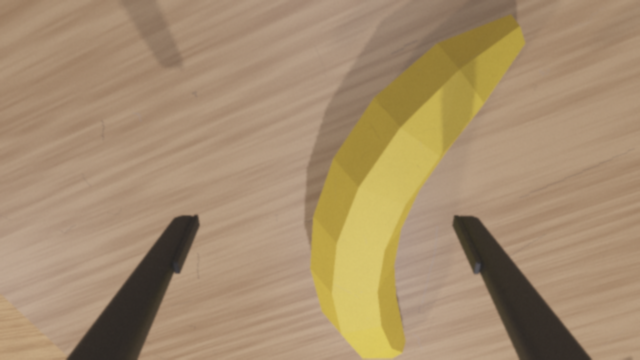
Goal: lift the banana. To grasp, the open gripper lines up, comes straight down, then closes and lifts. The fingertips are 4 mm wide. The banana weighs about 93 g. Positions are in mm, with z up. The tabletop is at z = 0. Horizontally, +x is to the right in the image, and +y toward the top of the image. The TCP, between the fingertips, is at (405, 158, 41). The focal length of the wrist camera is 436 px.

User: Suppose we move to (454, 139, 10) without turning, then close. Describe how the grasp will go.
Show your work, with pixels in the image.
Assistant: Open fingertips: (350, 214) and (549, 214)
Their height above the table: 10 mm
Way in: a finger hits the banana at (349, 244).
Answer: A finger hits the banana on the way in.
